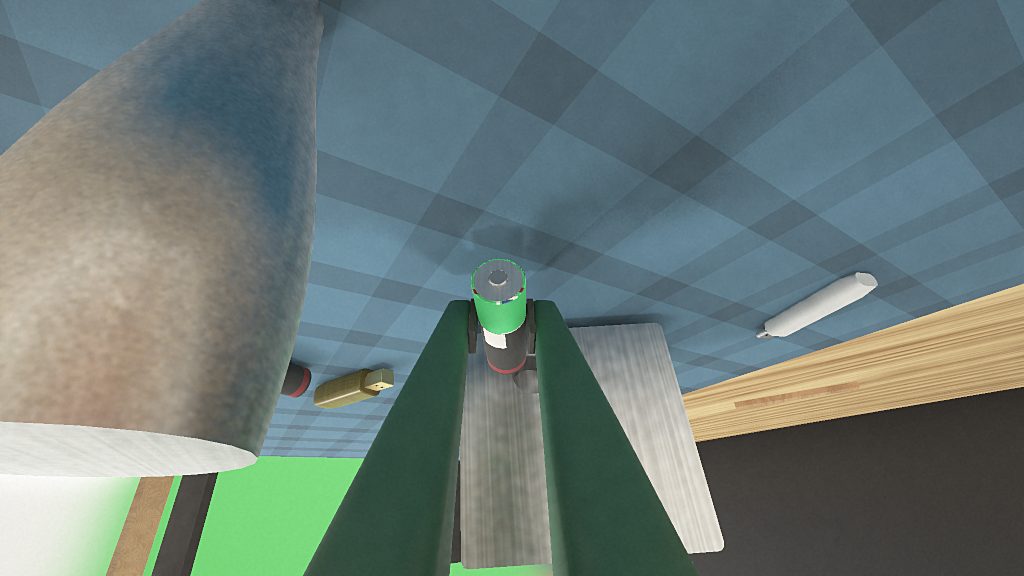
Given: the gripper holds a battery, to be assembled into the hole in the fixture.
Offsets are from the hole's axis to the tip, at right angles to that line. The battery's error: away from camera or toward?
Away from the camera.

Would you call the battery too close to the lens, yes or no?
No

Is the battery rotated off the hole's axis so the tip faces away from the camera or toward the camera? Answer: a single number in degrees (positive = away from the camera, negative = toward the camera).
-1.5

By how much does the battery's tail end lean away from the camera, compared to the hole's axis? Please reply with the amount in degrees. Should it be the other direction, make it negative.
1.5

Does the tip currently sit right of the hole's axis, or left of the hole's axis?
left

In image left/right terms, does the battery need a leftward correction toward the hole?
No

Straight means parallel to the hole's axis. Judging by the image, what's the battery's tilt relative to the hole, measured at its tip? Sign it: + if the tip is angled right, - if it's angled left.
2.4°
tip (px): (506, 356)
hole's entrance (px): (532, 373)
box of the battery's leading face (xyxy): [487, 338, 526, 374]
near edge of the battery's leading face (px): (505, 374)
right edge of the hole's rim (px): (552, 375)
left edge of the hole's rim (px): (512, 372)
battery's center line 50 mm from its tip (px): (498, 279)
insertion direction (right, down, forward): [0.01, 0.50, 0.86]
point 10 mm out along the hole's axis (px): (533, 364)
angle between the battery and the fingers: 67.5°
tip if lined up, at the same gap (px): (533, 365)
